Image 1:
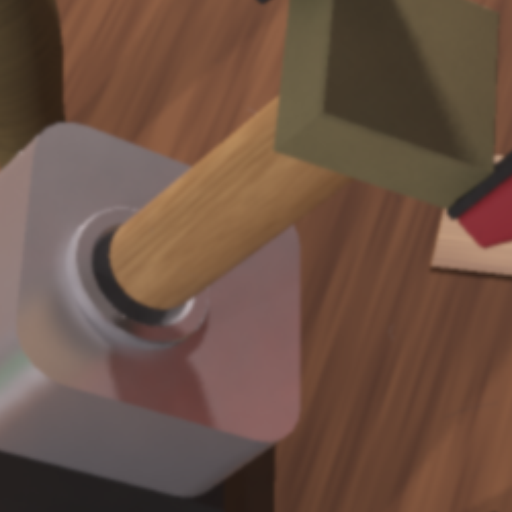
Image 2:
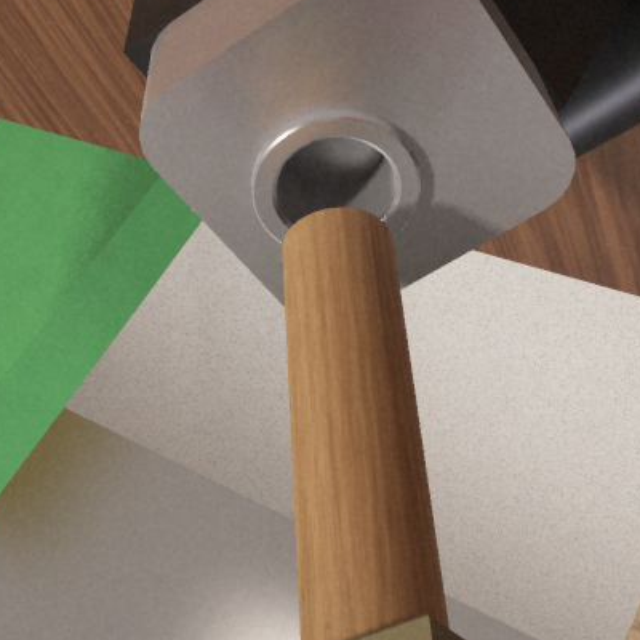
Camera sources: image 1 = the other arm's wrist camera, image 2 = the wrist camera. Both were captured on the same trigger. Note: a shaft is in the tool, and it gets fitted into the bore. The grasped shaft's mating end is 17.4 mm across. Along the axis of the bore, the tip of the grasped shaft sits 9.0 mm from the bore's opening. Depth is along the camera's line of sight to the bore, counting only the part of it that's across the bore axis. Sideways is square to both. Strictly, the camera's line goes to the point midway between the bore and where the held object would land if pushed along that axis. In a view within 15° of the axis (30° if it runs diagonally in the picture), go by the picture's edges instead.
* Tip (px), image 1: x=157, y=261
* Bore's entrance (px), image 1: x=144, y=274
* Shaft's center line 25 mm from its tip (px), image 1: x=226, y=207
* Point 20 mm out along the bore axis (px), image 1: x=208, y=221
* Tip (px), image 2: x=337, y=247
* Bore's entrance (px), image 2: x=336, y=192
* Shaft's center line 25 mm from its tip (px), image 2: x=350, y=376
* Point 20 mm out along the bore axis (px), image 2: x=345, y=267
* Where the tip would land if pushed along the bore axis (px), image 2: x=334, y=214
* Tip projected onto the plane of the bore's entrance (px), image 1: x=129, y=285
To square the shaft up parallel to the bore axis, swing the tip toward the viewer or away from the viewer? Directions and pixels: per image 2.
Away
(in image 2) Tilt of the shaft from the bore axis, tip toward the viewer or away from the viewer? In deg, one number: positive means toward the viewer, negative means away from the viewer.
+10
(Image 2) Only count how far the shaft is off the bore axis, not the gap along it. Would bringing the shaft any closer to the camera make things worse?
No
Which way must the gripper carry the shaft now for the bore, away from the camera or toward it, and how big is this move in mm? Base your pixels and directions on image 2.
Toward the camera, 4.3 mm.
